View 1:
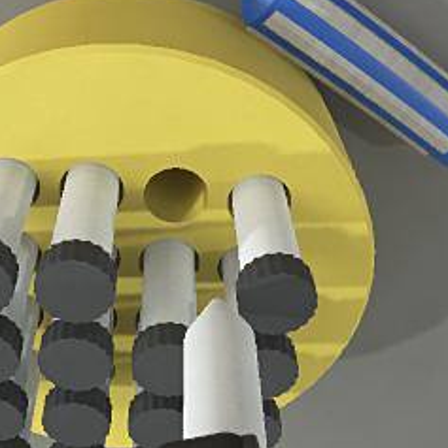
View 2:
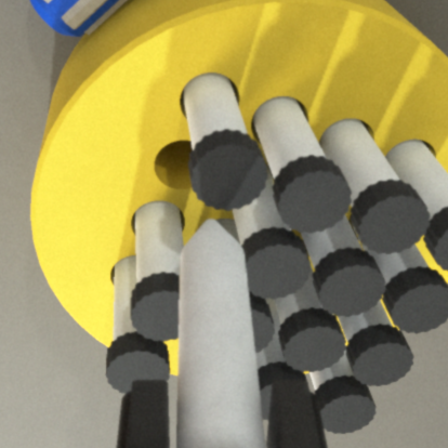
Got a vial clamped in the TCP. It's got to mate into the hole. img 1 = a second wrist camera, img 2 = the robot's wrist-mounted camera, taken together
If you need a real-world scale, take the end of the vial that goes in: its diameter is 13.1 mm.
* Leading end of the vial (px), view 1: (217, 304)
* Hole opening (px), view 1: (176, 196)
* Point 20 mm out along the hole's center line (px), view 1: (176, 244)
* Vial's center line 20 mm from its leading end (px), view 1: (221, 370)
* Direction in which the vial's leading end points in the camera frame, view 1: [0.00, -0.54, 0.84]
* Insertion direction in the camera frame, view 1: [-0.02, -0.60, 0.80]
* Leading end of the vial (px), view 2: (210, 225)
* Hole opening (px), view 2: (182, 165)
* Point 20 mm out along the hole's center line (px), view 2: (188, 205)
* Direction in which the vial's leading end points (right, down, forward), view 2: [0.00, -0.54, 0.84]
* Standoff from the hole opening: 0.039 m
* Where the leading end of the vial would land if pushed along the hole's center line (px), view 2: (195, 140)
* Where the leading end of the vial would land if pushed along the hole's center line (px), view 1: (209, 200)
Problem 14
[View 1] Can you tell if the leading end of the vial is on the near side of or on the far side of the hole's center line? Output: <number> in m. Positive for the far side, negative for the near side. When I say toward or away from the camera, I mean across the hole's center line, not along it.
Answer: 0.002
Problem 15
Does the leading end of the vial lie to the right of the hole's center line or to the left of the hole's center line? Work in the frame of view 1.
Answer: Right
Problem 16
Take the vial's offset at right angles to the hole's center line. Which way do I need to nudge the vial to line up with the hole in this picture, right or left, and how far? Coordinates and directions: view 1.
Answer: Left, 8 mm
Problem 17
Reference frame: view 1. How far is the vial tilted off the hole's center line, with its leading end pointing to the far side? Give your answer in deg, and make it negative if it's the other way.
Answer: 5
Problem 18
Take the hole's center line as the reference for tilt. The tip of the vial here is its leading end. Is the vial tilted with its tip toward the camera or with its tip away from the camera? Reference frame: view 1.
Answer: It's tilted 5° with its tip away from the camera.
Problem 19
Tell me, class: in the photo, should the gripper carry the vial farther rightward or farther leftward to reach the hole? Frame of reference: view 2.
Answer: It should carry it farther leftward.
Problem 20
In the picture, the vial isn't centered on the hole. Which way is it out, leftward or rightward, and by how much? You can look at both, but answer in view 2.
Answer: Rightward, 4 mm
